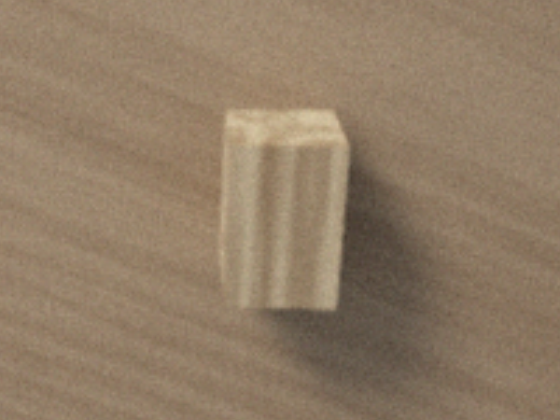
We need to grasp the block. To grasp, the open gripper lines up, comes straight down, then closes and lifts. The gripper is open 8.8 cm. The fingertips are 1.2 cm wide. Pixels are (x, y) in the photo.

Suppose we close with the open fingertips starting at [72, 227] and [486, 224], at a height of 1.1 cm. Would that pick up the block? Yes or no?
Yes
